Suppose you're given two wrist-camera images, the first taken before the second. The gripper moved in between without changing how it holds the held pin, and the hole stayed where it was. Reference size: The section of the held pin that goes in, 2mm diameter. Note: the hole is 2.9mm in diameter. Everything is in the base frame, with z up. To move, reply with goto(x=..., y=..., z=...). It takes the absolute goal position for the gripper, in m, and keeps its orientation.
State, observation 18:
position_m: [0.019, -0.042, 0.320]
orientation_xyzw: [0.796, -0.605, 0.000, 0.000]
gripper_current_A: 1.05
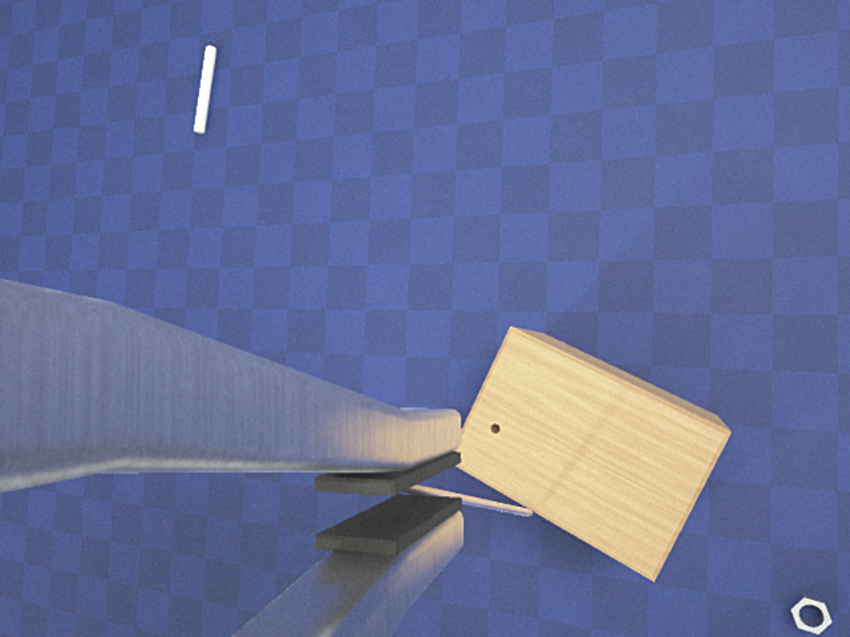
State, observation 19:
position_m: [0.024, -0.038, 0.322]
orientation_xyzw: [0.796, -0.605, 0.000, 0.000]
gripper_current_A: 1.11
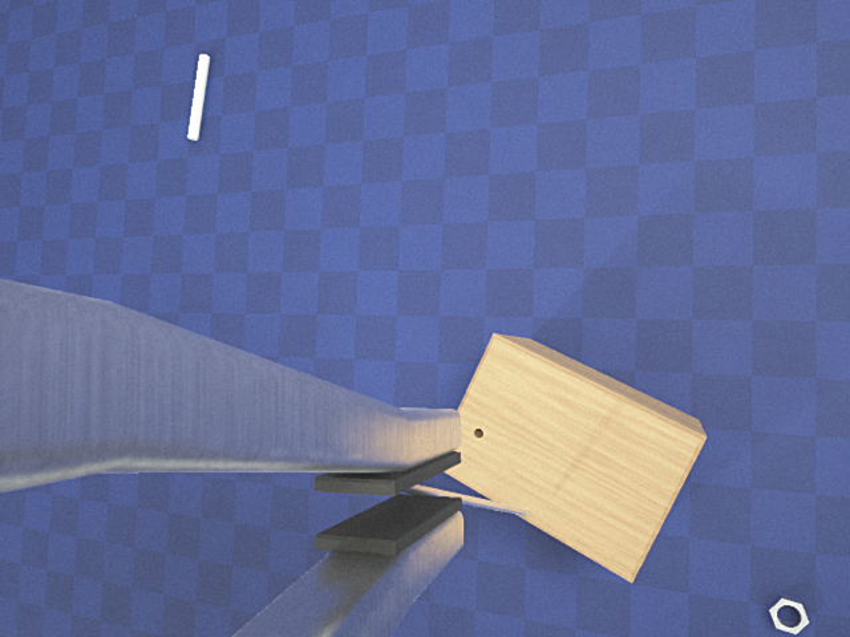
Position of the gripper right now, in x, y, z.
[0.024, -0.038, 0.322]
